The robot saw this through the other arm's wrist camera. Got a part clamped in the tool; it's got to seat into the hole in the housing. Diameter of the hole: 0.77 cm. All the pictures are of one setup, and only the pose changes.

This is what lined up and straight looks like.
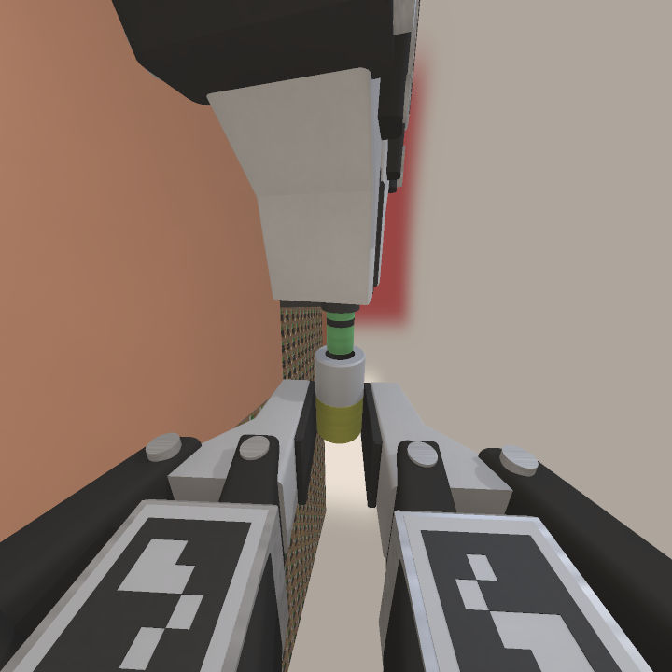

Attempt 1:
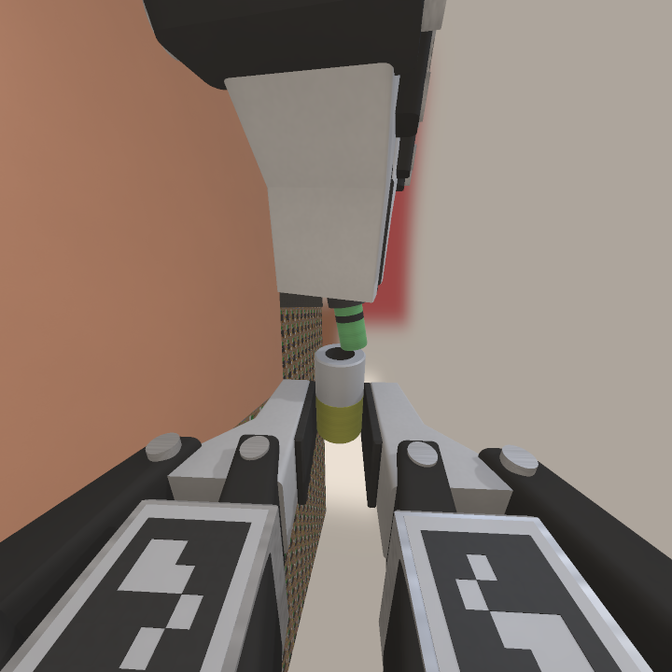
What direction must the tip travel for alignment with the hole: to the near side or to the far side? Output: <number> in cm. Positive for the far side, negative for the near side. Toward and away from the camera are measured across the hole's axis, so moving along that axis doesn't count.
0.05

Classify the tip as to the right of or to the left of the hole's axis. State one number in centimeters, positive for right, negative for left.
0.35

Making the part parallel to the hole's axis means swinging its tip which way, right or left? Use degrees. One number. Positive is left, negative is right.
10
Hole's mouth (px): (340, 353)
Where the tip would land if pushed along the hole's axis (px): (353, 354)
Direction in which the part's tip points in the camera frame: [0.17, 0.94, 0.31]
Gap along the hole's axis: 0.24 cm

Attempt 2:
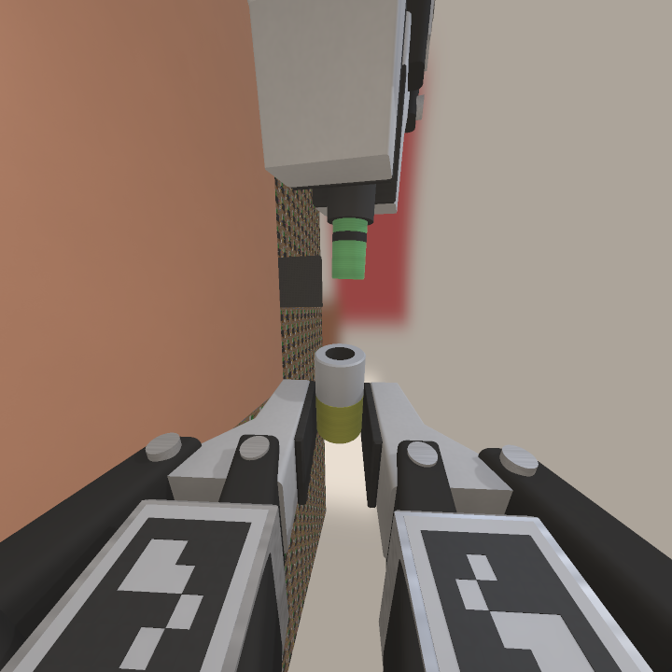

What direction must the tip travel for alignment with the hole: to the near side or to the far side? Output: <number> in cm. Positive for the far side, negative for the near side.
0.47

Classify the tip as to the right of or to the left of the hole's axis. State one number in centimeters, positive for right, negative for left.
0.15

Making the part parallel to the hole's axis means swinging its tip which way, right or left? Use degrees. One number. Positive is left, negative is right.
-1
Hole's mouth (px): (340, 353)
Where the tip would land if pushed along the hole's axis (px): (345, 362)
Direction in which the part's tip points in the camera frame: [-0.03, 0.97, 0.25]
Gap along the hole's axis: 1.93 cm

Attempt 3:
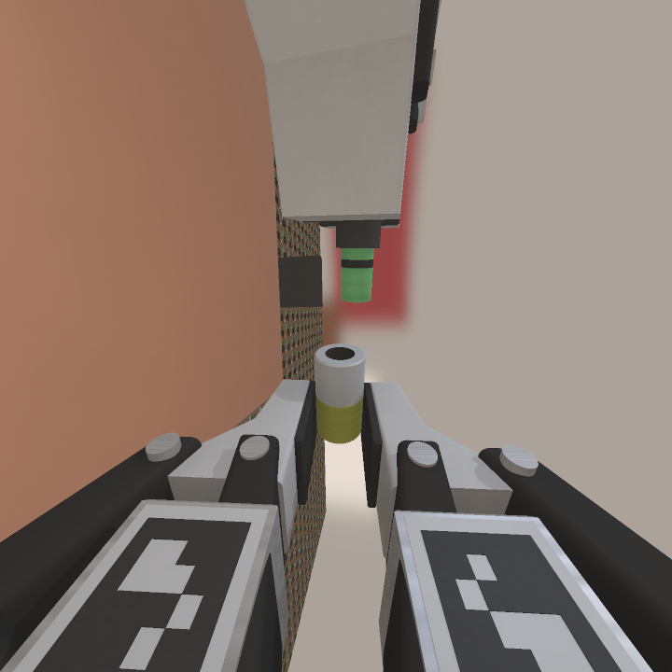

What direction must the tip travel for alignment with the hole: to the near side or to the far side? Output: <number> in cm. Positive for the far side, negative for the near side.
0.22

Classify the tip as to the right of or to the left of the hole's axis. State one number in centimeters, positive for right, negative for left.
0.35

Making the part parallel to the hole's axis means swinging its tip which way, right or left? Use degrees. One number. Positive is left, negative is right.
0
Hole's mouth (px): (340, 353)
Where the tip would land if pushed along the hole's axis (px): (353, 357)
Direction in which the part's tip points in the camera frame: [0.00, 0.93, 0.37]
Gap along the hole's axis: 1.46 cm

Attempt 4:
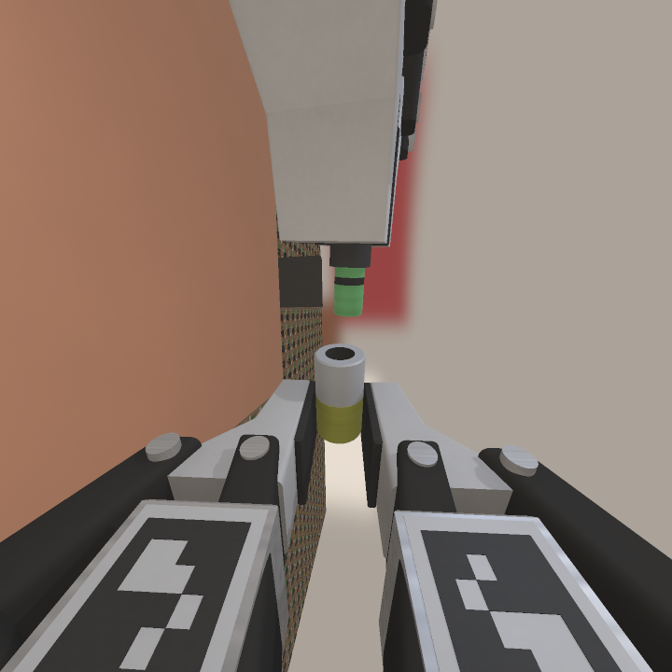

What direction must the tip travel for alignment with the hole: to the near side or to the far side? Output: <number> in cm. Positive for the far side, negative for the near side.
0.02

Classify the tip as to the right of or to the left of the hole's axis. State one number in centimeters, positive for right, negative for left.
0.18

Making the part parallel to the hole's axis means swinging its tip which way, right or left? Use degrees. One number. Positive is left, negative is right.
-1
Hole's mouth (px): (340, 353)
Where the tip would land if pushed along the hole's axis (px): (346, 353)
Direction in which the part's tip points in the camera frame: [-0.02, 0.94, 0.34]
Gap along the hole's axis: 1.07 cm

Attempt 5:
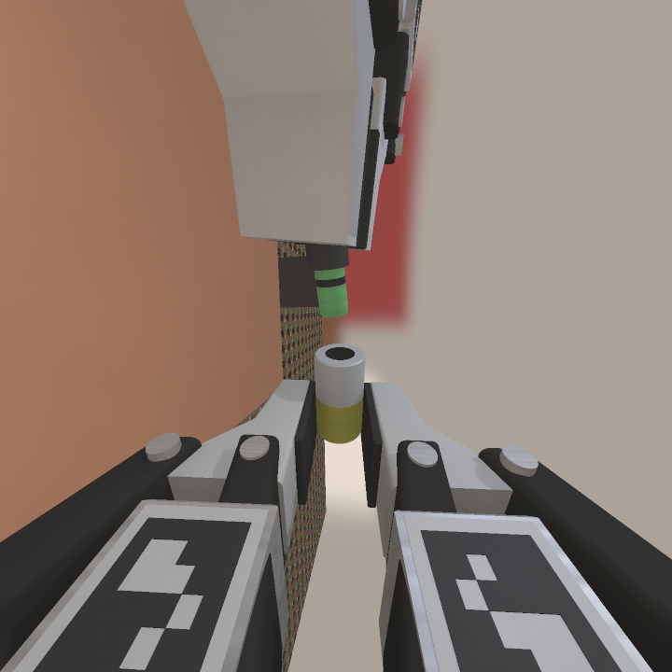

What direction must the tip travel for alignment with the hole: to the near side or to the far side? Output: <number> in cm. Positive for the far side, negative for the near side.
-0.03

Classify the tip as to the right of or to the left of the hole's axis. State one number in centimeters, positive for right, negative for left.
-0.15

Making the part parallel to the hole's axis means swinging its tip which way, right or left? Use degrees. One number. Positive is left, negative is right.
7
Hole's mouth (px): (340, 353)
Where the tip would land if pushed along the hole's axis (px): (334, 352)
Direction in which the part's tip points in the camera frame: [0.11, 0.91, 0.41]
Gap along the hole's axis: 1.07 cm

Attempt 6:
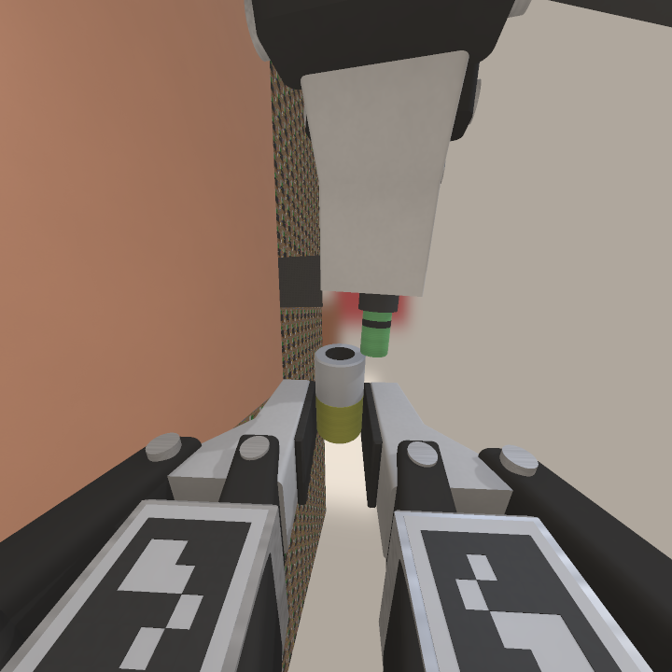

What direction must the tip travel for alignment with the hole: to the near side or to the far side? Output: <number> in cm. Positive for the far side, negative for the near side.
0.14

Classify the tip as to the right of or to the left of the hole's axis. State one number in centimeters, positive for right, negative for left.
0.84

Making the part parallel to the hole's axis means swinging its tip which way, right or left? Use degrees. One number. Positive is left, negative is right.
-2
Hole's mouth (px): (340, 353)
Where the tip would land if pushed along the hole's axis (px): (373, 357)
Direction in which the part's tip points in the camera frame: [-0.04, 0.97, 0.26]
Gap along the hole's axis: 0.12 cm

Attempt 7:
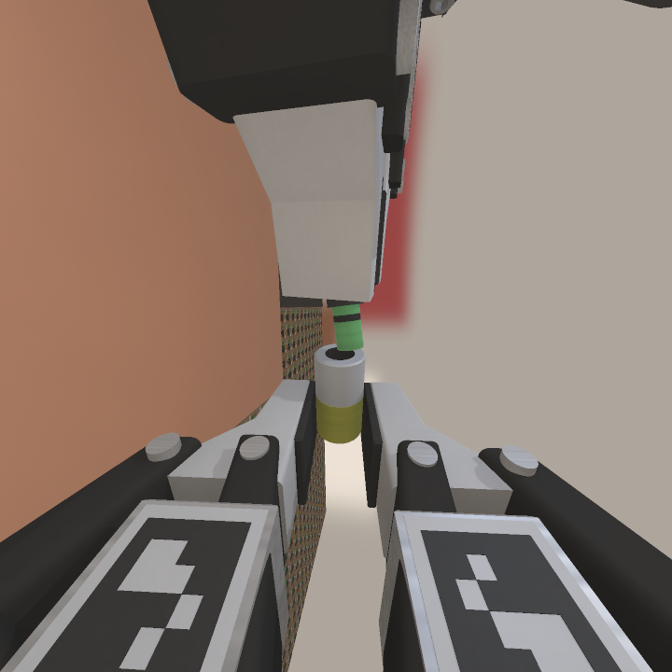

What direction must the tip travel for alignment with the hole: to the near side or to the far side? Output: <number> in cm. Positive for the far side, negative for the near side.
0.04

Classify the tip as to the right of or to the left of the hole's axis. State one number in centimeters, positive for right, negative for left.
0.26

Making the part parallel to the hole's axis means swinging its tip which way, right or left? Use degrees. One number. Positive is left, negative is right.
8
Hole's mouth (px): (340, 353)
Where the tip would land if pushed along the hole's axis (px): (350, 354)
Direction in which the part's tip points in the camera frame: [0.12, 0.99, 0.12]
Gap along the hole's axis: 0.16 cm
